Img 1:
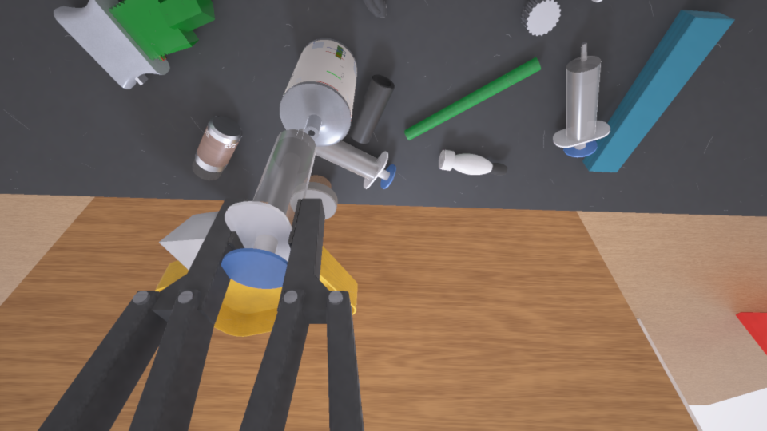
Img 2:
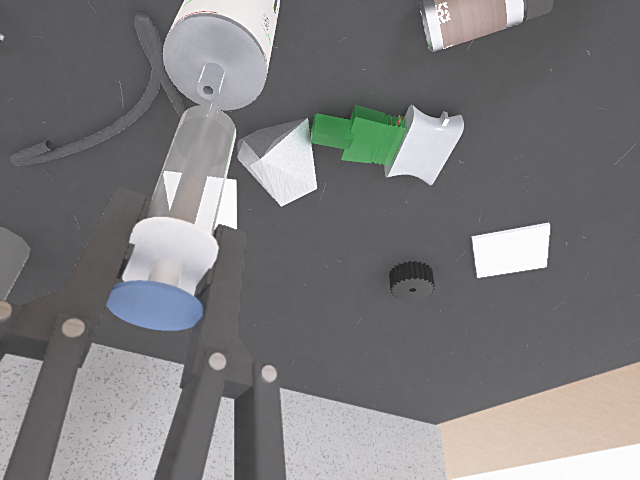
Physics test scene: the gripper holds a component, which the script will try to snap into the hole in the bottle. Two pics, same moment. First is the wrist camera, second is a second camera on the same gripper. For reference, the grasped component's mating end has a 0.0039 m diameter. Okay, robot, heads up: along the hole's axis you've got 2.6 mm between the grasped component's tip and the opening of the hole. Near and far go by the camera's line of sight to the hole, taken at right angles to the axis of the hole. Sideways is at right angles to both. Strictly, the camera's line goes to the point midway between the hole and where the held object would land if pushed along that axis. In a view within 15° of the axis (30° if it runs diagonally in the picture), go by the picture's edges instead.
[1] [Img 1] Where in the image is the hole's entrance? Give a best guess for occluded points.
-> (311, 133)
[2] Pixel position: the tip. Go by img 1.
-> (301, 130)
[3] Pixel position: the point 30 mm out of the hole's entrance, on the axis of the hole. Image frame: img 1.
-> (303, 164)
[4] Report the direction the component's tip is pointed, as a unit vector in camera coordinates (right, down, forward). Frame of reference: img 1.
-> [0.00, -0.74, 0.67]
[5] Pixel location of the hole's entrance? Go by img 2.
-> (207, 90)
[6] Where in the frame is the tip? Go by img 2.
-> (215, 105)
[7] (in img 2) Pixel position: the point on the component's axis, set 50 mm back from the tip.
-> (190, 189)
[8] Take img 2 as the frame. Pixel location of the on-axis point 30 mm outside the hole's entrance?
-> (193, 136)
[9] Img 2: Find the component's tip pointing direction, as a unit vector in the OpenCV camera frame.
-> [0.02, -0.78, 0.63]
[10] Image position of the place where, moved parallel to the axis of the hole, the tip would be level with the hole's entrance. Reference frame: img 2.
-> (216, 101)
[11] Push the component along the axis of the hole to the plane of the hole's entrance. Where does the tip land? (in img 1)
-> (302, 128)
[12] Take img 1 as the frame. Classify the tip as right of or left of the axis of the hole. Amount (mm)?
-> Left, 6.0 mm
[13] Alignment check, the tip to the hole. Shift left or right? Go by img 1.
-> Right
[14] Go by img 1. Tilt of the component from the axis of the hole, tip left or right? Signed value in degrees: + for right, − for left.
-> 0
